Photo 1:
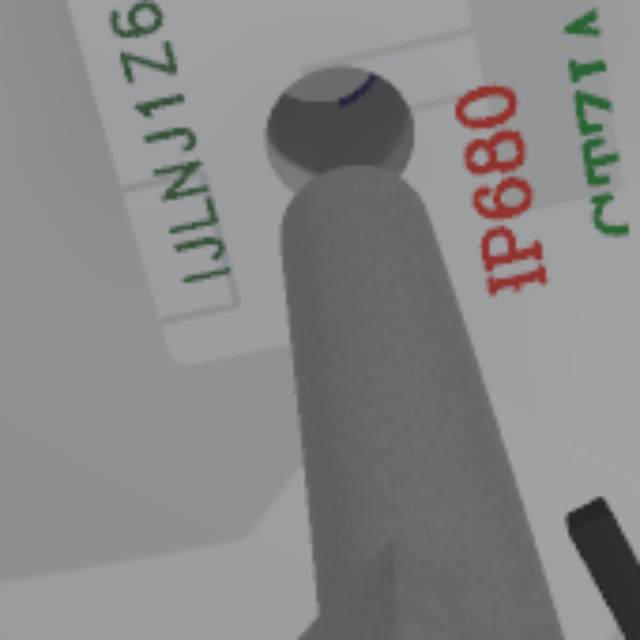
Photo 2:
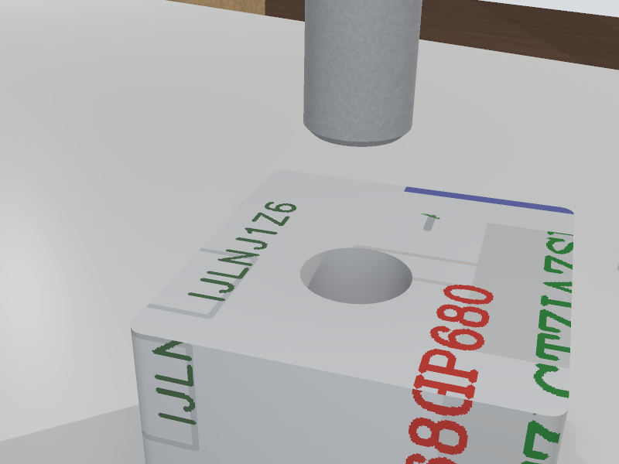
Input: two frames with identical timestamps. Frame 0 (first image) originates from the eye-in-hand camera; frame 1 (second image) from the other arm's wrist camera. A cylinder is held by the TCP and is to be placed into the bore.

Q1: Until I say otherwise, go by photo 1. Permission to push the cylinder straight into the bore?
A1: Yes. It's lined up and straight, so guide it straight in.
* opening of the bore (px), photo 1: (340, 137)
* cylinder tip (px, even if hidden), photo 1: (354, 230)
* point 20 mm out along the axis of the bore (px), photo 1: (350, 186)
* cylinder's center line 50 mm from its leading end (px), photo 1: (395, 421)
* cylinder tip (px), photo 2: (357, 130)
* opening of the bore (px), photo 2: (356, 274)
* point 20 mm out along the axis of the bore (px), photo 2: (359, 190)
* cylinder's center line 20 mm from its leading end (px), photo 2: (362, 28)
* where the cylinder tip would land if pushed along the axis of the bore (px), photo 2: (351, 275)
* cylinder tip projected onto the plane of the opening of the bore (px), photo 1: (336, 144)
